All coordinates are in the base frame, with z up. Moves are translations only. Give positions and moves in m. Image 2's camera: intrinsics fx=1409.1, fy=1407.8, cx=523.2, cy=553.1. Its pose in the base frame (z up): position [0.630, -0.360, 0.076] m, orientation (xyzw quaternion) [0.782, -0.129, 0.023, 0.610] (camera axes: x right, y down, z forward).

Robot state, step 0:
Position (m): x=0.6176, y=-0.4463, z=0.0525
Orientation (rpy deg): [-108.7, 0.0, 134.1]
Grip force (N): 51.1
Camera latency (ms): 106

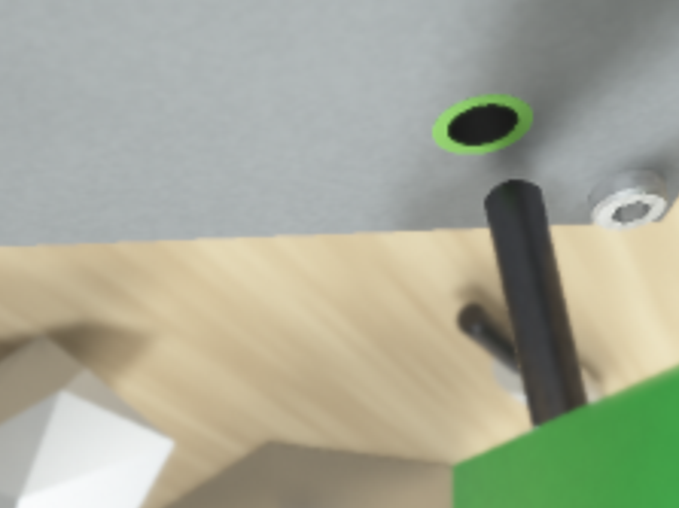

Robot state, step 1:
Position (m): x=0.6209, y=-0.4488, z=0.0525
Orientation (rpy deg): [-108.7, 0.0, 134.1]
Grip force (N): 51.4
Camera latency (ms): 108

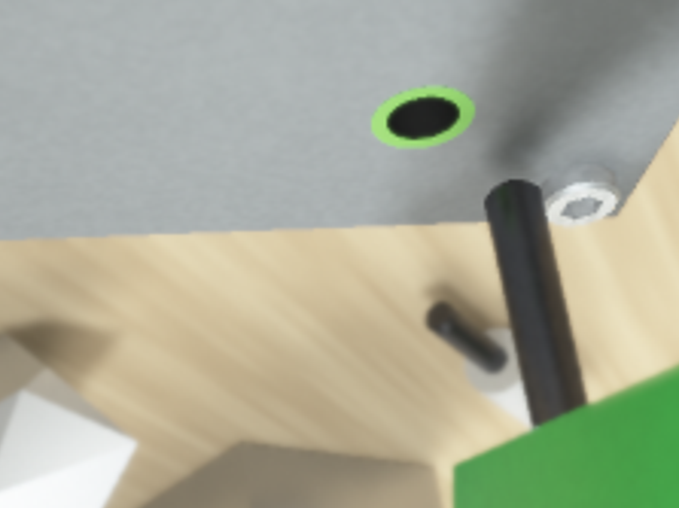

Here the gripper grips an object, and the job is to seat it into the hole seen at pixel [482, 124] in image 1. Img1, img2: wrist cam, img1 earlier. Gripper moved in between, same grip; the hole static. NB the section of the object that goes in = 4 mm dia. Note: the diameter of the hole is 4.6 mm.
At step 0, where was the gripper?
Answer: x=0.6176, y=-0.4463, z=0.0525
